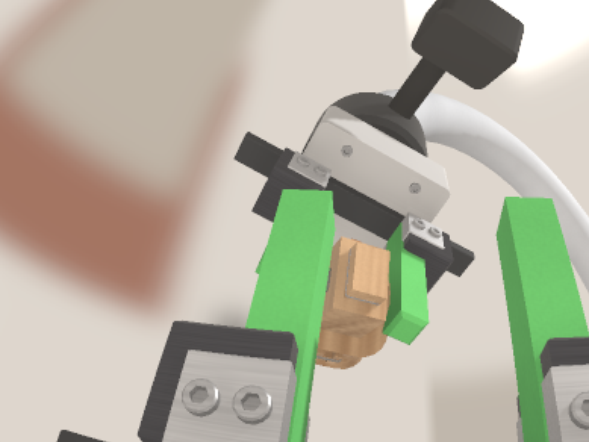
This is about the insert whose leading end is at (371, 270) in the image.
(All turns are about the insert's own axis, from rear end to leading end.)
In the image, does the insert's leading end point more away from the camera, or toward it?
toward
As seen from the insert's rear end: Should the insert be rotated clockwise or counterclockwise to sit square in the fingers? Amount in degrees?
counterclockwise, 11.7°
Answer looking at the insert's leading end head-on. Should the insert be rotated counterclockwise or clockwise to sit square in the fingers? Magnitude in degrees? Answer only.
clockwise, 11.7°
